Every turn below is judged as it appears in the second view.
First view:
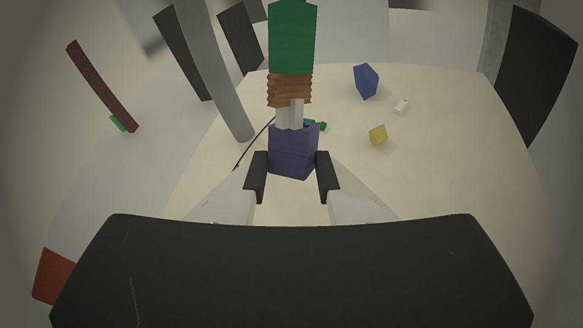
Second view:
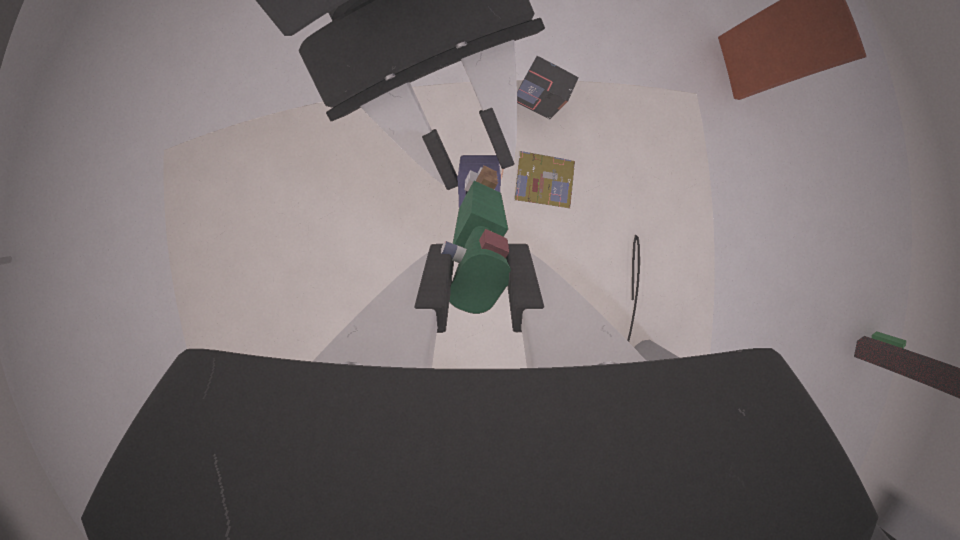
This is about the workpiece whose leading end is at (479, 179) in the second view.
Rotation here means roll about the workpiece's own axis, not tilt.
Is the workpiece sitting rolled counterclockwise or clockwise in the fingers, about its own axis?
clockwise
